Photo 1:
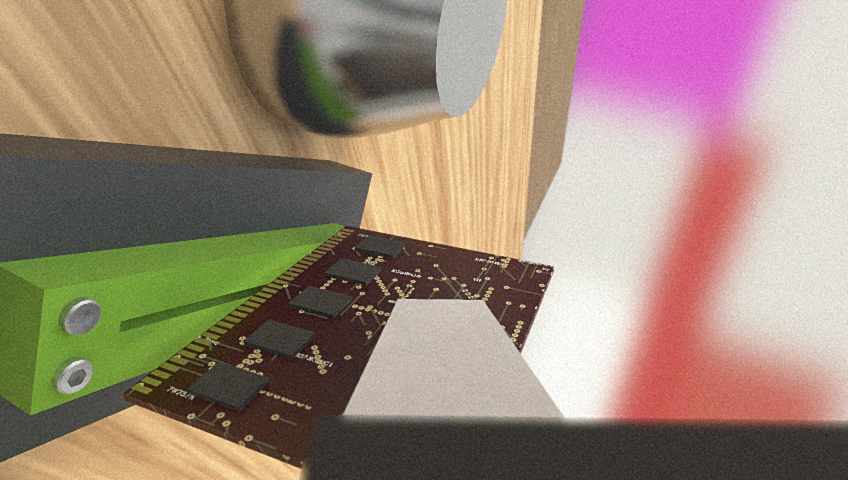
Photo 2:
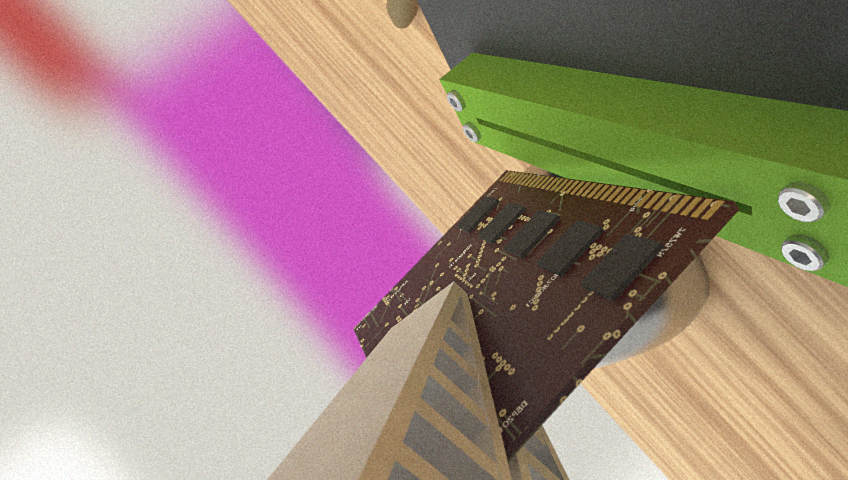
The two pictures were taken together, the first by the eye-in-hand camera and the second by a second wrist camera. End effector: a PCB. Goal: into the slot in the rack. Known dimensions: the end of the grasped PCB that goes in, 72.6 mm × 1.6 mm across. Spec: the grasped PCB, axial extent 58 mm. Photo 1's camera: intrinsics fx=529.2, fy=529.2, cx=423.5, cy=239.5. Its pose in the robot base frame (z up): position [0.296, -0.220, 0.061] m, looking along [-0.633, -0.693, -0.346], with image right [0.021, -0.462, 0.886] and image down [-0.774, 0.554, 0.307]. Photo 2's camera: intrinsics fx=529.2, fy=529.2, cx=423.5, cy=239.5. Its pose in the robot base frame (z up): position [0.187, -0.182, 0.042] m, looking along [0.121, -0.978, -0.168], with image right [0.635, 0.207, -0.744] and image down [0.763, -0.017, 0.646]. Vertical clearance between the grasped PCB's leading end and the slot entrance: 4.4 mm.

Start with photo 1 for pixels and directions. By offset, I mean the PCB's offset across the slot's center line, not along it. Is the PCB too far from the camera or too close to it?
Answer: Too close to the camera, by 5.8 mm.
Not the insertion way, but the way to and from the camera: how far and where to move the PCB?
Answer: 5.8 mm farther from the camera
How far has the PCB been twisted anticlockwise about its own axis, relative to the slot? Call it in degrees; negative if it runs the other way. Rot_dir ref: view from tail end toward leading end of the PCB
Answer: 18
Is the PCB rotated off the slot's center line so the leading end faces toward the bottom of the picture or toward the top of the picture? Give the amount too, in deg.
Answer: 7° down
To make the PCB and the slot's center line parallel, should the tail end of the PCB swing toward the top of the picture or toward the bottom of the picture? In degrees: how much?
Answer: 7° down
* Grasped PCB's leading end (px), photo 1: (262, 290)
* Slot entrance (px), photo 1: (261, 289)
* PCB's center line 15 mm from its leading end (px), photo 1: (320, 305)
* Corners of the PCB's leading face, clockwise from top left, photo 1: (129, 387), (342, 227), (343, 232), (131, 394)
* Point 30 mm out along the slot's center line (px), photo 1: (370, 336)
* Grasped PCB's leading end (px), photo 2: (586, 182)
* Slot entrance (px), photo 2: (578, 154)
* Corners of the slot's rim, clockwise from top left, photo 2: (478, 118), (745, 204), (746, 214), (481, 124)
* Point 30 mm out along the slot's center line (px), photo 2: (473, 248)
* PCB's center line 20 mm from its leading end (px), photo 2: (518, 254)
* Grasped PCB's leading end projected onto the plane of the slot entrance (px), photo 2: (601, 169)
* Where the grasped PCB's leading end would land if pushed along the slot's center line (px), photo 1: (247, 284)
